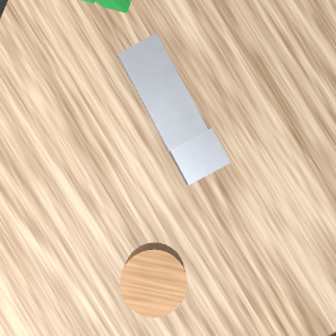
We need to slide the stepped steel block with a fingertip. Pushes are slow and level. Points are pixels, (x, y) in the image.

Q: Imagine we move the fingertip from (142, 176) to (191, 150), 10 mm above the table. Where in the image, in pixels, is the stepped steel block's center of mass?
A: (180, 125)

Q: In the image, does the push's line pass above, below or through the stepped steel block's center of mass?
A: Below it

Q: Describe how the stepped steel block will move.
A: It slides, and turns counterclockwise by about 20° (seen from above).
